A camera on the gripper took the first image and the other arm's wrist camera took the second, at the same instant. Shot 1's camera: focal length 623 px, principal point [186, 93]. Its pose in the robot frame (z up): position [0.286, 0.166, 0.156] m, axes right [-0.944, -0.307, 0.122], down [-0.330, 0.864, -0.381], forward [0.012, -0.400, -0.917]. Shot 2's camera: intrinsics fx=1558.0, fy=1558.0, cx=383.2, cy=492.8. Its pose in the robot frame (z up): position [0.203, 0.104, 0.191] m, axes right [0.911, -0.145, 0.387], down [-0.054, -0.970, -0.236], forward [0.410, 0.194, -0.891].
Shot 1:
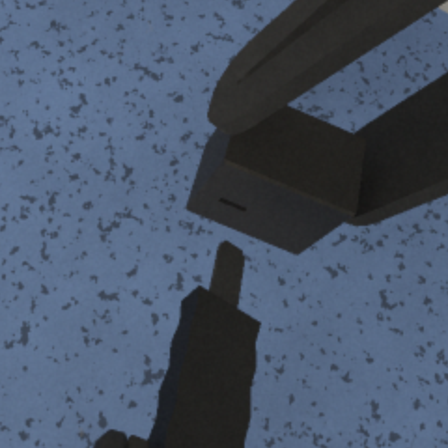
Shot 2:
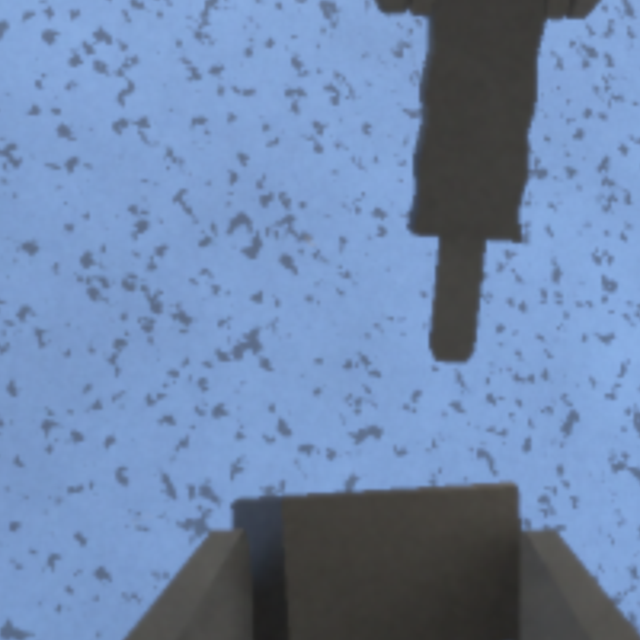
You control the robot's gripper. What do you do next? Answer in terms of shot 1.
Swing the held item's rear end 2.9° to the left and 20.4° away from the viewer, pivoting on its tip. Turn it 11.2° anticlockwise, as seen from its rear end. Move the held item 0.17 cm to the left and 1.03 cm away from the viewer. Then push it straight in.
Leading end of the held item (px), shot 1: [232, 245]
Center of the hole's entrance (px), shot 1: [232, 204]
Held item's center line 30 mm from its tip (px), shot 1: [199, 434]
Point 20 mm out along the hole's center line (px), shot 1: [204, 312]
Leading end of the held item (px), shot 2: [450, 361]
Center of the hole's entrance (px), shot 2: [415, 487]
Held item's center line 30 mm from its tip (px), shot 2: [482, 47]
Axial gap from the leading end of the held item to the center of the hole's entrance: 1.22 cm
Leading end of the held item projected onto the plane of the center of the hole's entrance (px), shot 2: [457, 484]
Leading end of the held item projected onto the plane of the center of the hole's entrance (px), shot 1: [249, 179]
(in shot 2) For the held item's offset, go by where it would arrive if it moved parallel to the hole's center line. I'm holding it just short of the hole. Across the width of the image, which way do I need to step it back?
To the left.
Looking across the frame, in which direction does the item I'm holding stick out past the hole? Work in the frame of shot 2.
To the right.
